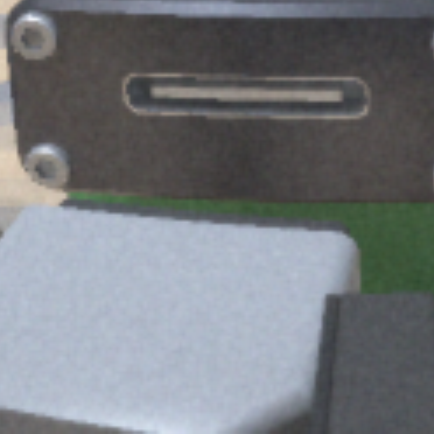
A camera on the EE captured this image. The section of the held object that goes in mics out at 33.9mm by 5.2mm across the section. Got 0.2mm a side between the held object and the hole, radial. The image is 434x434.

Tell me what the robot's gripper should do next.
Swing the held object's rear end 5° right and 2° to the near side, pivoting on its leading end. Then guide it straight in.
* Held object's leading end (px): (201, 229)
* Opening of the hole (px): (245, 96)
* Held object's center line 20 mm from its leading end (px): (152, 325)
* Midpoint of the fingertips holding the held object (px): (120, 369)
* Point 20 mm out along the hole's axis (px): (224, 158)
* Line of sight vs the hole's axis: 25°
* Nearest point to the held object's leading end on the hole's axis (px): (201, 229)
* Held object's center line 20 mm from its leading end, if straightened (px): (169, 326)
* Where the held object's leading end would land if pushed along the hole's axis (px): (244, 97)
